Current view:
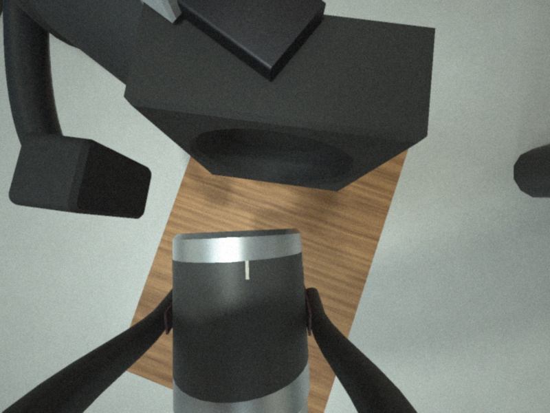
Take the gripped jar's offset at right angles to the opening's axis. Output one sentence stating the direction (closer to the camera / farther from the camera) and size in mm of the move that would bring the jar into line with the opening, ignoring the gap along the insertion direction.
Move it 8 mm closer to the camera.
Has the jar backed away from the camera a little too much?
Yes
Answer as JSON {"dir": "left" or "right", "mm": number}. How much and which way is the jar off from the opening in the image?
{"dir": "left", "mm": 10}
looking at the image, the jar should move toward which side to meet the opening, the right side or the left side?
the right side
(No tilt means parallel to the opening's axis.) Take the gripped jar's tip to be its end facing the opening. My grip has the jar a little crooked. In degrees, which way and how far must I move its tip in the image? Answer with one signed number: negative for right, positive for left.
-10°
